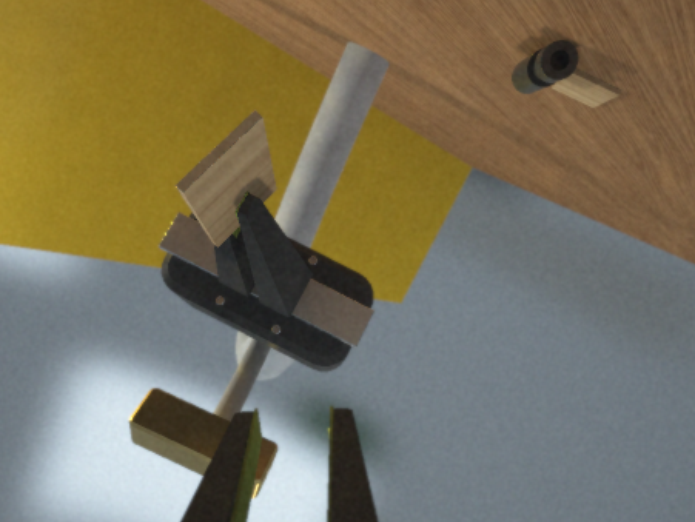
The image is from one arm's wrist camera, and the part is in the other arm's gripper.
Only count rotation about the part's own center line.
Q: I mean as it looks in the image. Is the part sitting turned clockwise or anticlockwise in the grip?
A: clockwise
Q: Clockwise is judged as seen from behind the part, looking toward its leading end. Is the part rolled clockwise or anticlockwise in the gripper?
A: anticlockwise
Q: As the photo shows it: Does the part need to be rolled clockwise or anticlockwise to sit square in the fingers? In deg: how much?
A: 16° anticlockwise
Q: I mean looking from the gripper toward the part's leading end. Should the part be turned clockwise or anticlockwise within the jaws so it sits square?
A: clockwise
